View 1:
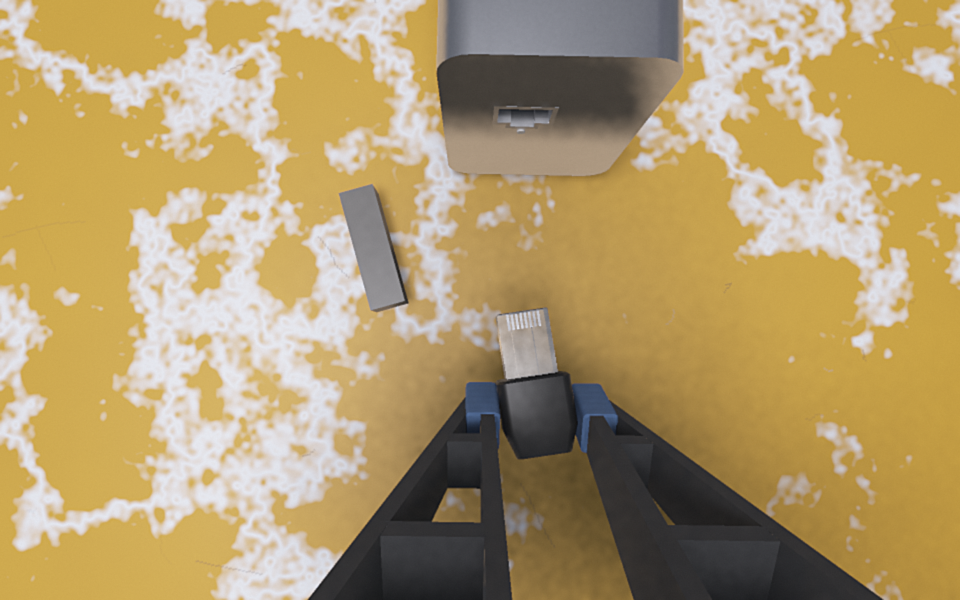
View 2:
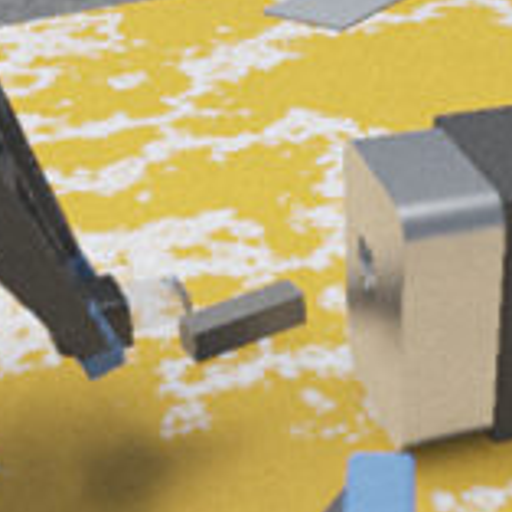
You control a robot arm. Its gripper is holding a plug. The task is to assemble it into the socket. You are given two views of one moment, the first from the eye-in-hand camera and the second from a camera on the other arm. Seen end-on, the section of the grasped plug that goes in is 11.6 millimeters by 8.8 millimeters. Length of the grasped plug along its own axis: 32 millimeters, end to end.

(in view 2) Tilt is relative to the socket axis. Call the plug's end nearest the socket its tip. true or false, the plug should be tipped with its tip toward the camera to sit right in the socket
true

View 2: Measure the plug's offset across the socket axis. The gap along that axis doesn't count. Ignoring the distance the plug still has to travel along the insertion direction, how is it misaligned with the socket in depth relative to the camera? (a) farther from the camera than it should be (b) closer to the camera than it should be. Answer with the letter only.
a

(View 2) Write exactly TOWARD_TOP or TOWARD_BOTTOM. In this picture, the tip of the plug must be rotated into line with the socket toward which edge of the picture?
TOWARD_BOTTOM

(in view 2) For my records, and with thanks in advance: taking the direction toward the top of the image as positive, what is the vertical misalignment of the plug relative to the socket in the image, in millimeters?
-2 mm
